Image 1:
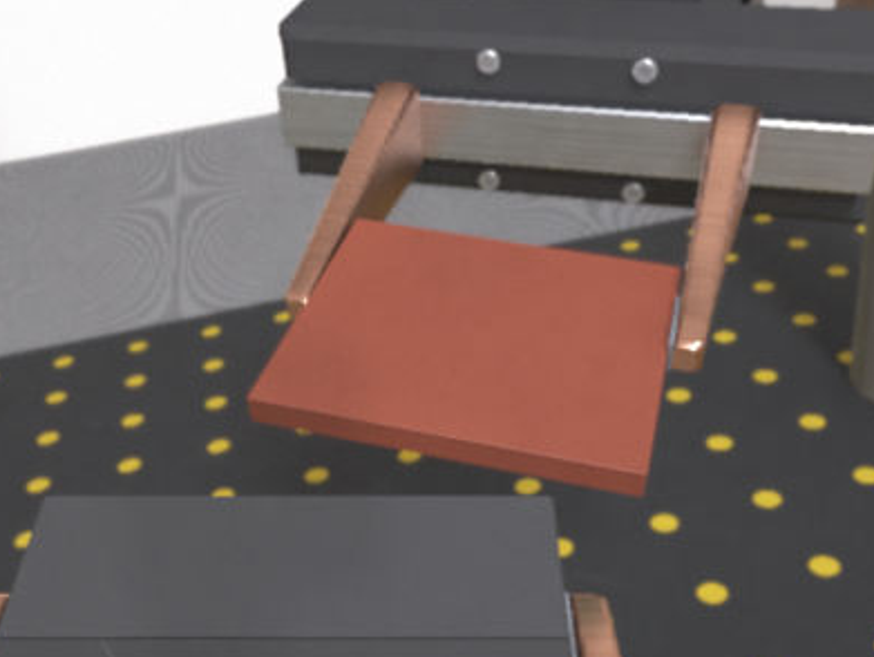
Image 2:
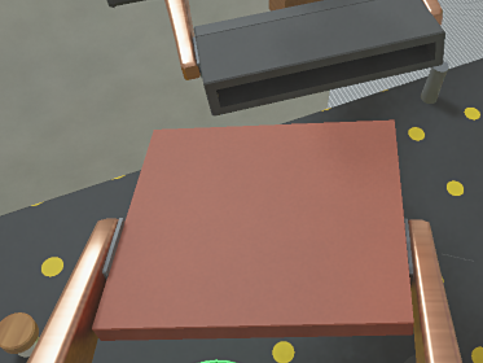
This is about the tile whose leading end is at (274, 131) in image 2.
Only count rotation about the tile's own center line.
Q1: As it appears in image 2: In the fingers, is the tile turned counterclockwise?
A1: yes
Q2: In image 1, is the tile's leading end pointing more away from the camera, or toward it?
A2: toward
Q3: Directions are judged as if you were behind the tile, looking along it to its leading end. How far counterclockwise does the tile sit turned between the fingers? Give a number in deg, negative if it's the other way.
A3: +3
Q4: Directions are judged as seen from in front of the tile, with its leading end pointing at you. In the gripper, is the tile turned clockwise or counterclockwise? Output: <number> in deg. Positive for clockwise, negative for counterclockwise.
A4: +3
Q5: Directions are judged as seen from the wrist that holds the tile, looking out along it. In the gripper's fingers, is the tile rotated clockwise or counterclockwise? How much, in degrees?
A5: counterclockwise, 3 deg
